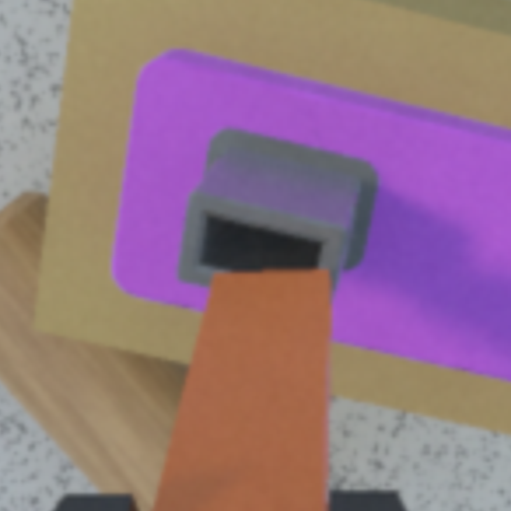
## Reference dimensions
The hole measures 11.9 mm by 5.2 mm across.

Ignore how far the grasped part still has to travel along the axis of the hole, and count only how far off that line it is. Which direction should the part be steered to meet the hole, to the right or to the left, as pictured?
It should be steered to the left.

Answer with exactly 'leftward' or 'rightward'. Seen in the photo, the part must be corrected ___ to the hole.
leftward

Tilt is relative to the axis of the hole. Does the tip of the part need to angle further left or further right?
Further right

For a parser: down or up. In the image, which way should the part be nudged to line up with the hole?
up

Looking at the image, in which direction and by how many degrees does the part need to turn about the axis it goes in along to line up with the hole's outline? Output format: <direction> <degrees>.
clockwise 14

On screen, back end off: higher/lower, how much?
Lower, 3°
